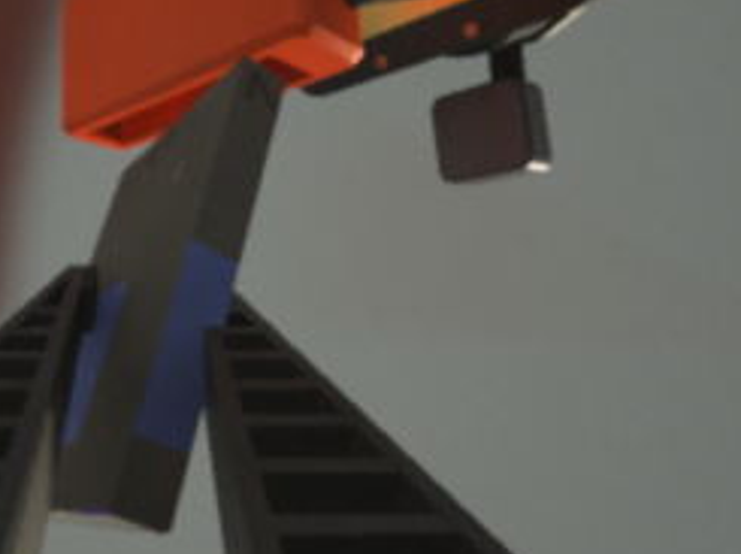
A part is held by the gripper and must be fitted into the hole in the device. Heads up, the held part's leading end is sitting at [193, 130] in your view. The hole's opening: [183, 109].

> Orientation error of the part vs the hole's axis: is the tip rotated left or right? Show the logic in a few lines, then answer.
Tip at [193, 130]
50 mm back along its center line: [133, 319]
If it were straight, that would be at [197, 342]
The difference has a component of 61.5 px left
At about 4.61 px/mm, that's 61.5 / 4.61 = 13.3 mm
Its tail end leans asin(13.3 / 50) = 15° that way, so its tip points right
=> Right
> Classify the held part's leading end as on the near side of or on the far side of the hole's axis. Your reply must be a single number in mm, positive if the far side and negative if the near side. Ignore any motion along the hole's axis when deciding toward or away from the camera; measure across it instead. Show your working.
Tip at [193, 130], hole at [183, 109]
Gap along the axis ≈ 6.1 mm
Pushed straight in, it lands at [192, 106]
Its miss has a component of 3.1 px to the near side
Scale that way ≈ 1.53 px/mm
Offset = 3.1 / 1.53 = 2.0 mm
=> -2.0
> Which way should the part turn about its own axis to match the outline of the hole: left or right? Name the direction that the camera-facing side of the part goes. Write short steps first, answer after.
Across its tip, its midline runs from [177, 121] to [209, 139]
Matched to the hole, that would run from [180, 119] to [205, 141]
So it's rolled about 17° left
=> Right
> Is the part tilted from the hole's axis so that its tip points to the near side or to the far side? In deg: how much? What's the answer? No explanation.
19° to the far side
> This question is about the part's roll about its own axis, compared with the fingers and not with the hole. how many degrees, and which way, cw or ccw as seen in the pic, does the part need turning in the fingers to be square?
27° ccw
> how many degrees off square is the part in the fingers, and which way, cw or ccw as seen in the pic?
27° cw
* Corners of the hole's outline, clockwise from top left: [82, 136], [270, 58], [310, 76], [121, 146]
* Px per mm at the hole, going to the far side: 1.5
